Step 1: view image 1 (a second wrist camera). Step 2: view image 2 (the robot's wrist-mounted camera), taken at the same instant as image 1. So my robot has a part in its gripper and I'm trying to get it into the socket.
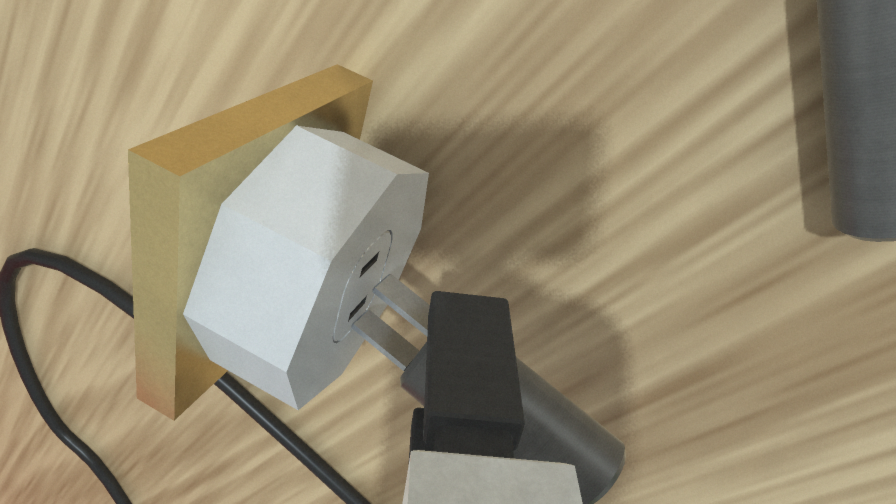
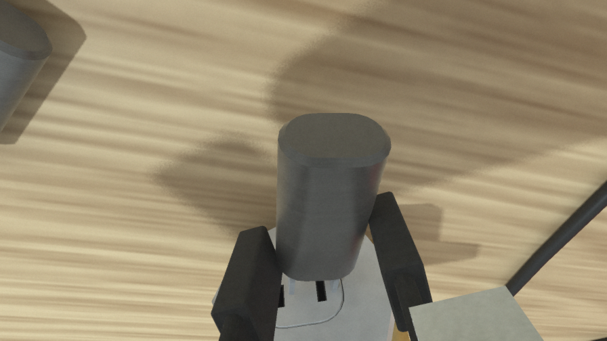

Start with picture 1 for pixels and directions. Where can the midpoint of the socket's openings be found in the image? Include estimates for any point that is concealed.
(363, 287)
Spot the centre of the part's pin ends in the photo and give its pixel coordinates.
(369, 300)
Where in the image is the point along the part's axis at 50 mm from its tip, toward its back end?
(553, 450)
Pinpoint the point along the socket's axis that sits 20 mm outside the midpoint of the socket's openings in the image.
(446, 330)
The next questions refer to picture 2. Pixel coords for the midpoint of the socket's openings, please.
(300, 293)
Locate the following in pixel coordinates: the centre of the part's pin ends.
(311, 284)
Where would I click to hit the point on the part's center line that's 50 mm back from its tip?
(329, 172)
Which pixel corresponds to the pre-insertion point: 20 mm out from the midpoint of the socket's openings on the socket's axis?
(289, 254)
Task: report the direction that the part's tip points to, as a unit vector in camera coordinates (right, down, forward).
[-0.06, 0.68, 0.73]
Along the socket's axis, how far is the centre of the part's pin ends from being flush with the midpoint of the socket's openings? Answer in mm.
1.7 mm
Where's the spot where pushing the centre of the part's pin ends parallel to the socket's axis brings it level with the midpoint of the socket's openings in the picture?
(312, 287)
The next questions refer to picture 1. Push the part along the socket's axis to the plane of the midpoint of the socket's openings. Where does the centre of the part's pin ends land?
(362, 296)
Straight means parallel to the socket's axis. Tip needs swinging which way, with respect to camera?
Away from the camera.
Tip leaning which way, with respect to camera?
Toward the camera.
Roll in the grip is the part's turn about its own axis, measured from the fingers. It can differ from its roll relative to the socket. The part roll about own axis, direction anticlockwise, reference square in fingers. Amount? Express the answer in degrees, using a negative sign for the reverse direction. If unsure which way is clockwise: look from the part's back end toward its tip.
-1.6
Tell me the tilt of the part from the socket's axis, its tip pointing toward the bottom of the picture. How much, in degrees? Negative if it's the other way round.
-11.3
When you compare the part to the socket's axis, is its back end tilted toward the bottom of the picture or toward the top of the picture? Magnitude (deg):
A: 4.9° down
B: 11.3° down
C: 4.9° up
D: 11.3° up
B
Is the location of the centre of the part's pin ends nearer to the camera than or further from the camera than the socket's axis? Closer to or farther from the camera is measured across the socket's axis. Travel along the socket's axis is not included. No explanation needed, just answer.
Further
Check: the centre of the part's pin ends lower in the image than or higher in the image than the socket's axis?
Lower
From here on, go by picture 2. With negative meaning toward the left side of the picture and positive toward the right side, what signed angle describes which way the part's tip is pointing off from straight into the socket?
-10.4°
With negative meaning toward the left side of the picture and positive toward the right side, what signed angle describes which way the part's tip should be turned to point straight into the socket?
+10.4°
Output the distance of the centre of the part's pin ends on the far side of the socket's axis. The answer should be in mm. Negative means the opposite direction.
0.8
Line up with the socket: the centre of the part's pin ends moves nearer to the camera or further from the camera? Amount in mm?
Nearer, 0.8 mm
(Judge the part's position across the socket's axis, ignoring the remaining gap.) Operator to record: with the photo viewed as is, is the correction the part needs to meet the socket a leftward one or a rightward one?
Leftward
